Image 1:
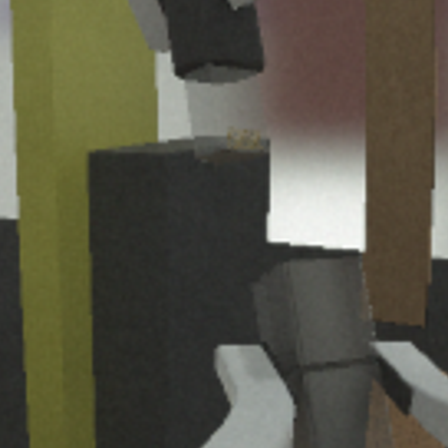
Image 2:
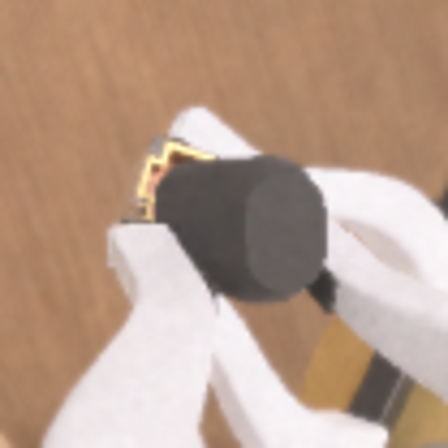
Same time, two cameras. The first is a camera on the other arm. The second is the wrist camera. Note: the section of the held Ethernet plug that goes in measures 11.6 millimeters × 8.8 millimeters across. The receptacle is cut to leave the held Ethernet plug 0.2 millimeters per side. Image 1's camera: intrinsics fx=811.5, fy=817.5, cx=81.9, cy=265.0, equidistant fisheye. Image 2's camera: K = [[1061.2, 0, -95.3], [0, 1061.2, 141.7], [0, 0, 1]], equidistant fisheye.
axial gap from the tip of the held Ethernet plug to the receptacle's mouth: 21.6 mm
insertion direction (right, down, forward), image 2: [0.13, 0.14, 0.98]
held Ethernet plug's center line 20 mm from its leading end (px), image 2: [209, 224]
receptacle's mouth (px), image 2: [179, 187]
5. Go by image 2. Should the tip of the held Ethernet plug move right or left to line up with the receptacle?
right
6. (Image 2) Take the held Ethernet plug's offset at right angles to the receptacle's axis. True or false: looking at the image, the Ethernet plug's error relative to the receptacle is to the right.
False
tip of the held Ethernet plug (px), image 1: [233, 156]
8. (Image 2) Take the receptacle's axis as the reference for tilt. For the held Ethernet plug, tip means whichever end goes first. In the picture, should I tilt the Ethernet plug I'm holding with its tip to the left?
No
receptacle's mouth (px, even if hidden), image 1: [304, 272]
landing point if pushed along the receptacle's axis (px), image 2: [151, 227]
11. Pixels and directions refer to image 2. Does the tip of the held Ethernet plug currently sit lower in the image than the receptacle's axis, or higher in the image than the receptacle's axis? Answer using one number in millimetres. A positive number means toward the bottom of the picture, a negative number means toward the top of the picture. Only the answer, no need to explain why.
6.7
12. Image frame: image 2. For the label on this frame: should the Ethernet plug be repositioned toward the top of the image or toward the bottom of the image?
Top
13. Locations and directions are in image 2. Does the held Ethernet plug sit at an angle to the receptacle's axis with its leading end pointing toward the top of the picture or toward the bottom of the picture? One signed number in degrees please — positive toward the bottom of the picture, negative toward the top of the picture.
-5.6
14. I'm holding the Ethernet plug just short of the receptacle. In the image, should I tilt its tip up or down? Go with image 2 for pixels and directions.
Down
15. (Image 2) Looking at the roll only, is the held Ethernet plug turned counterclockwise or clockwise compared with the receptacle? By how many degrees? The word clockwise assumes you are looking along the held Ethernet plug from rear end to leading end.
20.1 deg counterclockwise
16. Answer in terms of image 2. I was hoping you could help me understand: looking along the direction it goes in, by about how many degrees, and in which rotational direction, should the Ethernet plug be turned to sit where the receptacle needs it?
20.1° clockwise
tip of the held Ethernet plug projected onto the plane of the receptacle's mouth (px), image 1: [255, 279]
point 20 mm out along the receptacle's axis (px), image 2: [195, 174]
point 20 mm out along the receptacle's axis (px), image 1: [282, 159]
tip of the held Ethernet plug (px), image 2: [166, 219]
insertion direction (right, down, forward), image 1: [0.11, 0.95, -0.28]
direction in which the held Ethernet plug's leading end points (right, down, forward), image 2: [-0.05, 0.04, 1.00]
